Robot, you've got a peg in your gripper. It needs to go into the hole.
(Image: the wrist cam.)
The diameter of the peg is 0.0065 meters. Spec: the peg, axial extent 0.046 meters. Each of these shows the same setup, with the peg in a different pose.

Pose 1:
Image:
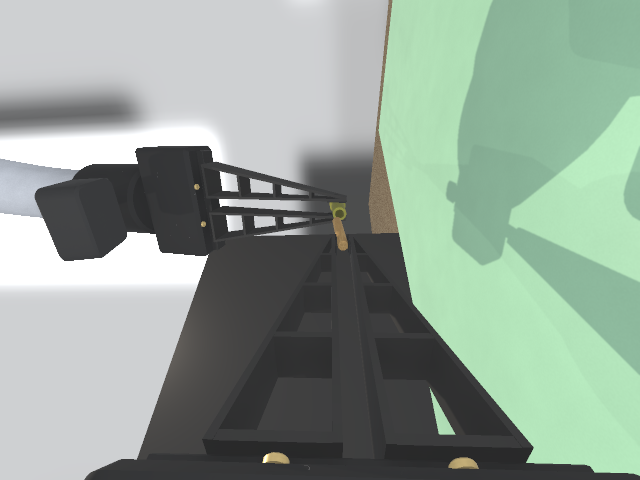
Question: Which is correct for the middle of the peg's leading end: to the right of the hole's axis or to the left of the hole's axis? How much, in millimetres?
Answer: left, 3.2 mm
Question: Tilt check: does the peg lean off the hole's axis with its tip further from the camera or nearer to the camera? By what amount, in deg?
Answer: nearer, 2°
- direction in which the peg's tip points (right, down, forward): [-0.04, -0.38, 0.92]

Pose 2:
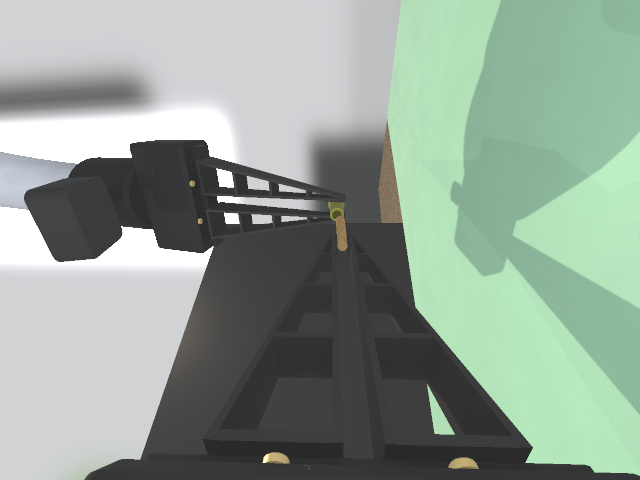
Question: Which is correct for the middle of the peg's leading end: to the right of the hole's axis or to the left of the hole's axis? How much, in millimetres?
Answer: right, 2.2 mm
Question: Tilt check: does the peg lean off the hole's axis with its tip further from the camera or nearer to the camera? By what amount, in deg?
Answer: 0°
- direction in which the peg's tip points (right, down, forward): [0.03, -0.41, 0.91]

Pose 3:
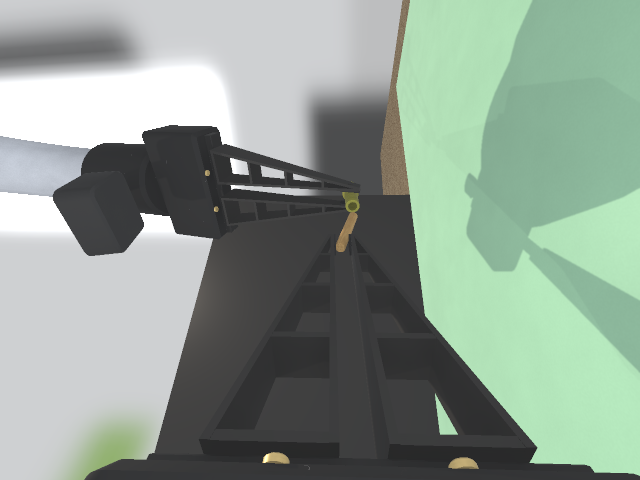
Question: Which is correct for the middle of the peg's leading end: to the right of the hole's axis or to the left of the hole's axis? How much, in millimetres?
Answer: left, 0.5 mm
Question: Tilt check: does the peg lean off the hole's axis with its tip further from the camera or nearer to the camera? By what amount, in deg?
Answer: further, 4°
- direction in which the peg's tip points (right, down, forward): [0.27, -0.49, 0.83]

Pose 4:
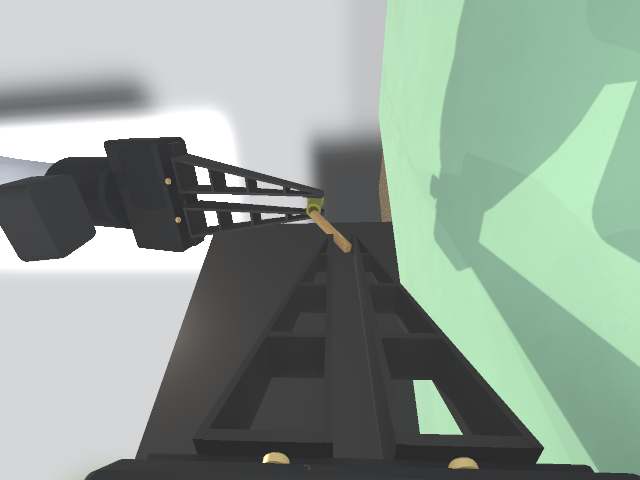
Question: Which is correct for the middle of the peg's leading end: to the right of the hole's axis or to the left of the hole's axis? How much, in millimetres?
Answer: right, 0.4 mm
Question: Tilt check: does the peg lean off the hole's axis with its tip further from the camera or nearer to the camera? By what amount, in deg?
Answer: nearer, 6°
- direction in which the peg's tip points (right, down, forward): [-0.49, -0.51, 0.70]

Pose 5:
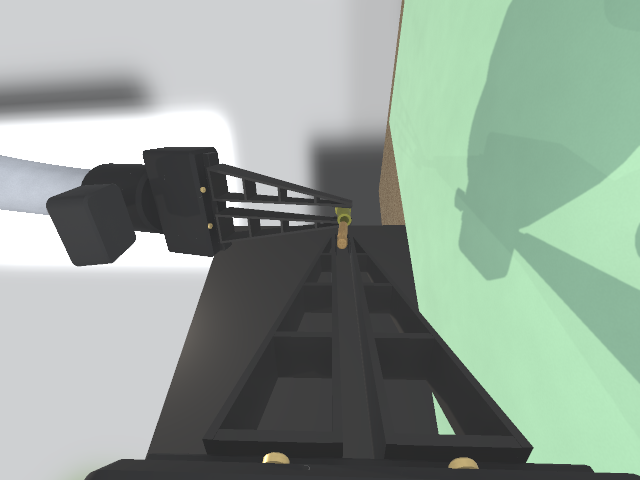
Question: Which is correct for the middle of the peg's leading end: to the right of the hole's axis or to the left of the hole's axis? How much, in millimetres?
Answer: left, 1.3 mm
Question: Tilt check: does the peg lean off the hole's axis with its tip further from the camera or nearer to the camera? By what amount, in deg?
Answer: further, 8°
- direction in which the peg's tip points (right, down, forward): [0.09, -0.28, 0.96]

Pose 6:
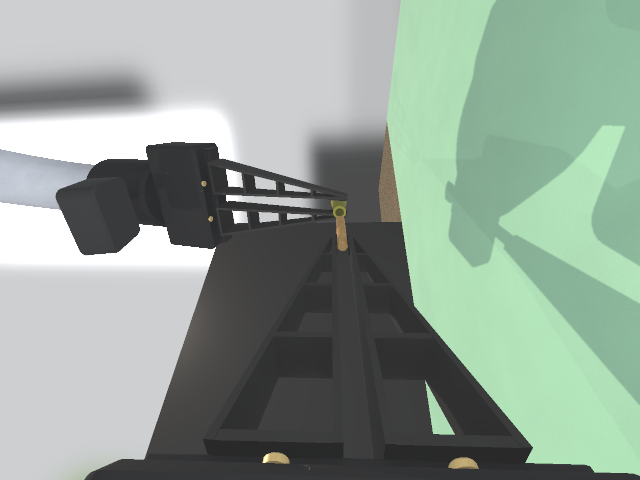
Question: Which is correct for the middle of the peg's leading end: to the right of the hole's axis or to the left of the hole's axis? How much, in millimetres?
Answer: 0.0 mm
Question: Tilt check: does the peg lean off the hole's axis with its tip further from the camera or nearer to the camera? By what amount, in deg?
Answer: 0°
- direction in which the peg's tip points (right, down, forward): [0.03, -0.41, 0.91]

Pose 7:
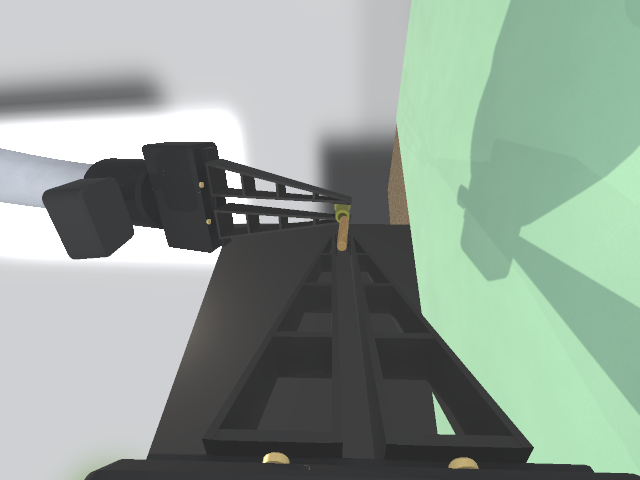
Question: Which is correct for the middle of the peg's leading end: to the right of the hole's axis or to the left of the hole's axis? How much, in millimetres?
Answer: right, 1.4 mm
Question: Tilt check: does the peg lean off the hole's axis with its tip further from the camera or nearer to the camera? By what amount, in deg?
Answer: 0°
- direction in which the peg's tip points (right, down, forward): [0.11, -0.40, 0.91]
